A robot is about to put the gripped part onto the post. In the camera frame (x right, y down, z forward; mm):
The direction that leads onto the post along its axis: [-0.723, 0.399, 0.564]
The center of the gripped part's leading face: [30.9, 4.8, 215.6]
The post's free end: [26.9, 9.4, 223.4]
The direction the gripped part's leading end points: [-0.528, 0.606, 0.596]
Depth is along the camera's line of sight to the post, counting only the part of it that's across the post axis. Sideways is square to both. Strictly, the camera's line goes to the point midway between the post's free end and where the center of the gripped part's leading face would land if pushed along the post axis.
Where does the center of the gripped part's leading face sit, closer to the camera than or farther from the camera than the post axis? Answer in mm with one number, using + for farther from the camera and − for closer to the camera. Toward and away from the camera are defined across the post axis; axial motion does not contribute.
-3.4

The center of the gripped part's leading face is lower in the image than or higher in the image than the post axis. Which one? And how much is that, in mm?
higher, 1.7 mm

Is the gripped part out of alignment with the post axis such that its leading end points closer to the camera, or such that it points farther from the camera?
farther

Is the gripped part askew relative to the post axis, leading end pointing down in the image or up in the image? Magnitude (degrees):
down, 16°
